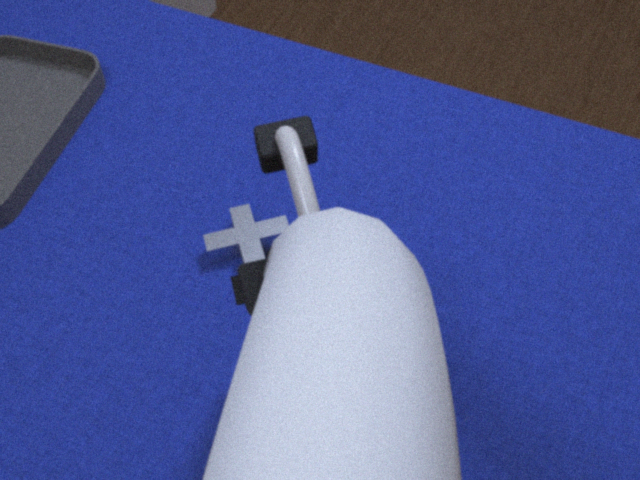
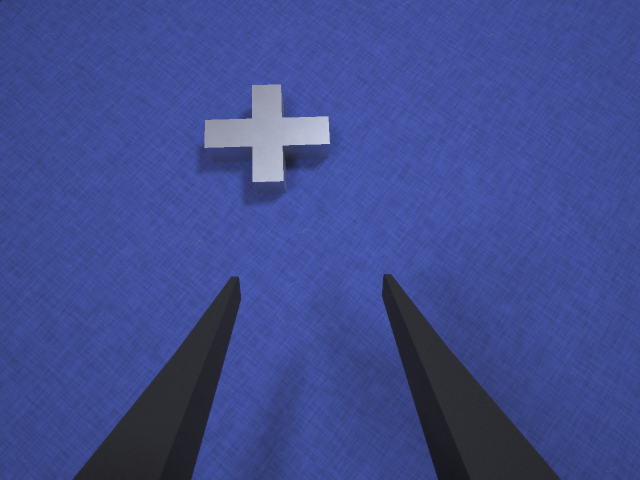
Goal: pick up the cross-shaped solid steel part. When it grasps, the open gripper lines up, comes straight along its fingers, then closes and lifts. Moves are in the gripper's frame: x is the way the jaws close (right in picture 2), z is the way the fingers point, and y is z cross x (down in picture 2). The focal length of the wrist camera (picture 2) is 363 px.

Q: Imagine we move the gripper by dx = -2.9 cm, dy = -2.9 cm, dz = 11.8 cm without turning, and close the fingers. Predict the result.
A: It's held firmly, and lifts cleanly.
